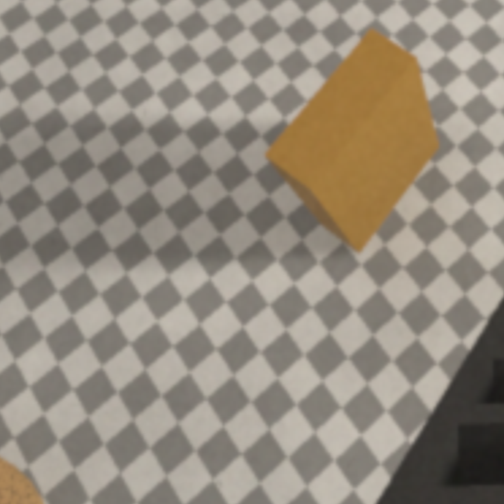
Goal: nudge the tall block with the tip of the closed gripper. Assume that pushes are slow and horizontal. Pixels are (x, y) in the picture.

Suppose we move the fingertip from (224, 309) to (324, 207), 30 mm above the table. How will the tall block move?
It slides along with almost no turn.
